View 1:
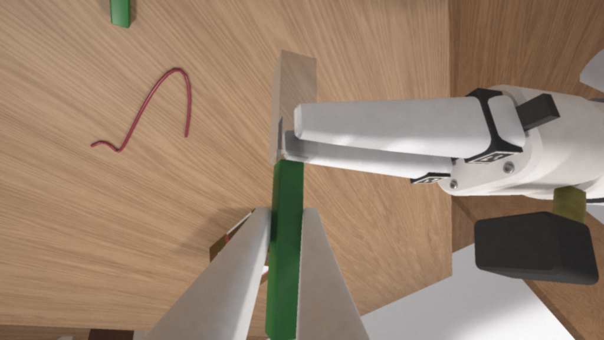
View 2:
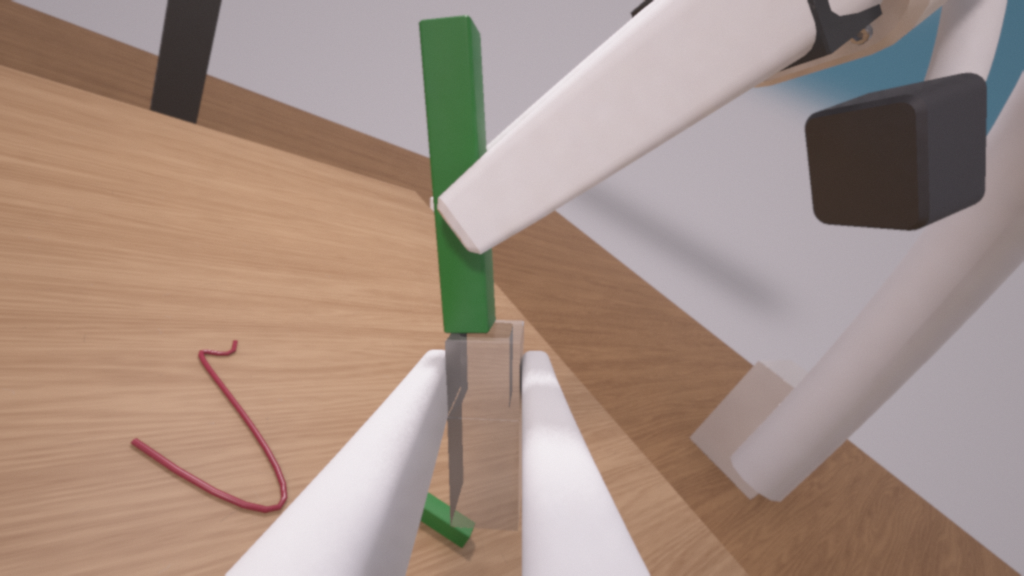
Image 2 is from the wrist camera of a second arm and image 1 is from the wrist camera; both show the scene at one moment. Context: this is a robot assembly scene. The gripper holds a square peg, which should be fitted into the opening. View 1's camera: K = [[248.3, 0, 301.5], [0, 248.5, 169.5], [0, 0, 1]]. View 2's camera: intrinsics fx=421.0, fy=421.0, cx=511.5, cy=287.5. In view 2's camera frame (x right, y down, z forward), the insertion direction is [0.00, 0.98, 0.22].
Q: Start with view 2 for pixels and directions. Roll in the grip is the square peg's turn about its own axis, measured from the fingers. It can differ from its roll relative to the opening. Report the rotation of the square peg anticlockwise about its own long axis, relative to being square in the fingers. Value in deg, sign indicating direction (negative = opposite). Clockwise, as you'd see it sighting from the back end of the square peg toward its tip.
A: -23.5
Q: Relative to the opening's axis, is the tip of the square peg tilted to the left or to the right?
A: right
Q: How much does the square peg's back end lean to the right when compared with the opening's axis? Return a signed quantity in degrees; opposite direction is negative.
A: -2.7
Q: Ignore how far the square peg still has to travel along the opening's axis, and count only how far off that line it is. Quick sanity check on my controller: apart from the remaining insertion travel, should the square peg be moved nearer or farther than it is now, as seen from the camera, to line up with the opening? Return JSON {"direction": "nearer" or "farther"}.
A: {"direction": "nearer"}
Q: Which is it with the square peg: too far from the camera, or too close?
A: Too far from the camera, 1.1 mm.
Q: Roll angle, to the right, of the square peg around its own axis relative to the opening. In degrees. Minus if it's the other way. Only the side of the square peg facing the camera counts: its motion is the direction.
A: -3.5
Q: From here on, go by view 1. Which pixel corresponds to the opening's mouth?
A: [292, 159]
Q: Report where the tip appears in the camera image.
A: [288, 163]
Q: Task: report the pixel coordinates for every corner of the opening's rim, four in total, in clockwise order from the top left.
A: [282, 153], [310, 156], [300, 165], [275, 162]
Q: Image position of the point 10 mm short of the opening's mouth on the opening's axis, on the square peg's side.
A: [291, 180]
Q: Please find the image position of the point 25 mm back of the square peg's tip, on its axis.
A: [286, 217]
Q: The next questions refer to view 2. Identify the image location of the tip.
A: [470, 326]
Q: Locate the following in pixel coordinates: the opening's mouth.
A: [487, 329]
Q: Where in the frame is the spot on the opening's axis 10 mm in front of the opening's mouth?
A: [487, 292]
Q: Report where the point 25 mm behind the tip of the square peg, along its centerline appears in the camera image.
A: [464, 231]
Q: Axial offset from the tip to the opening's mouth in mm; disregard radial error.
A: 0.4 mm
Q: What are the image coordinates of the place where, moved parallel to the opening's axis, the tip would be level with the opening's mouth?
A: [470, 328]
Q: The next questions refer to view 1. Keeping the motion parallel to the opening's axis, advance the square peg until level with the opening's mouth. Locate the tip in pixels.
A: [288, 162]
